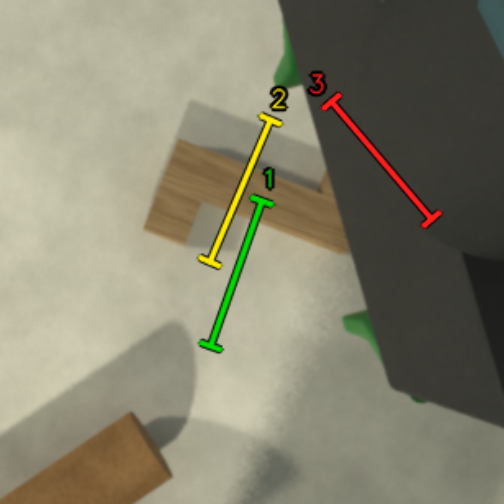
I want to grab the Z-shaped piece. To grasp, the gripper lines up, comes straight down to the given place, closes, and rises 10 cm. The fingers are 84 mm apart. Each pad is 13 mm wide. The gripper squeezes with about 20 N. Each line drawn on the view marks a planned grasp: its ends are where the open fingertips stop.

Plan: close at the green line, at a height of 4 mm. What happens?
A finger hits the Z-shaped piece on the way in.
